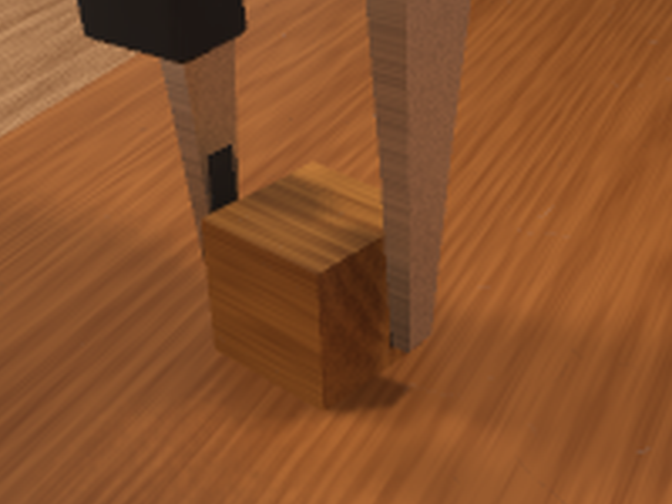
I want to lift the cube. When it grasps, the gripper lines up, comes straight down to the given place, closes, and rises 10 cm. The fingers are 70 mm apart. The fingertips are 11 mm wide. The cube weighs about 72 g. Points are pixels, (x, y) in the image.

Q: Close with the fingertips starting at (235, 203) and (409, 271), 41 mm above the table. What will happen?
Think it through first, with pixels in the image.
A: Way in: clear.
The fingers overlap it by 8 mm from their tips.
Width at the pads: 49 mm
Once gripped, the pads press on it head-on.
Weight: about 72 g
Center of mass: (318, 281), 1 mm horizontally from the middle of where it's gripped
The pads can hold that.
Answer: It's held firmly, and lifts cleanly.
